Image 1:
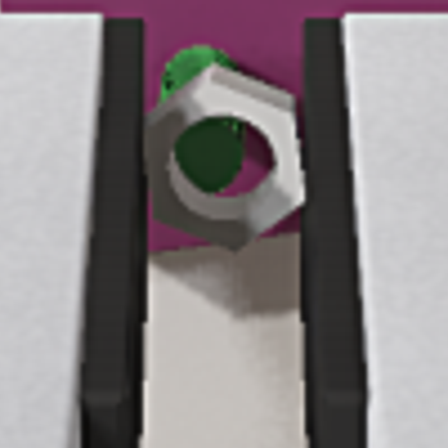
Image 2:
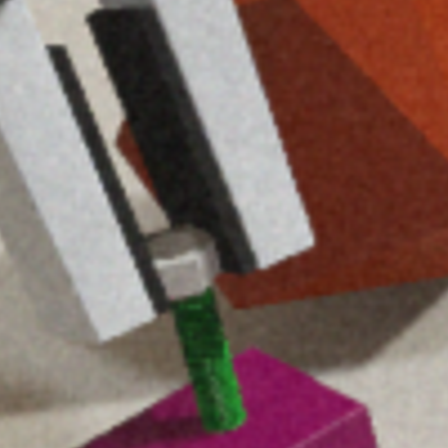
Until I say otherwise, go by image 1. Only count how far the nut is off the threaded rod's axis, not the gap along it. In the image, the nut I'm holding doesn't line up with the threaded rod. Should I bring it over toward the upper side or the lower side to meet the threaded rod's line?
lower

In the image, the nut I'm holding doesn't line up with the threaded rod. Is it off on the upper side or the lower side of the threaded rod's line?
upper

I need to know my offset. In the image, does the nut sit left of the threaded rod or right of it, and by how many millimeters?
Right of it, 1.8 mm

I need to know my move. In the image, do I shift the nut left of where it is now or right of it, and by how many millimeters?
Left of it, 1.8 mm
